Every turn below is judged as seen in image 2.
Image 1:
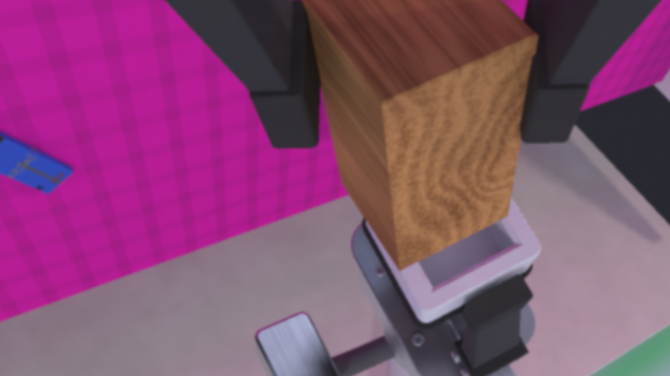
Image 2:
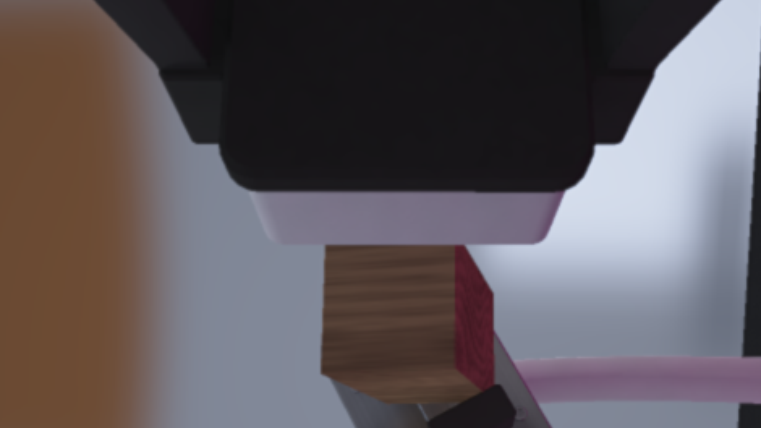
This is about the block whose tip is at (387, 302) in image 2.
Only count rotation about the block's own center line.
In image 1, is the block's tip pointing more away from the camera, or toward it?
away
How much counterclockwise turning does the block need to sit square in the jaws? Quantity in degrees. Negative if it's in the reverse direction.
+29
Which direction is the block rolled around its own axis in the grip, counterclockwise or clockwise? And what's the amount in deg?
clockwise, 29°
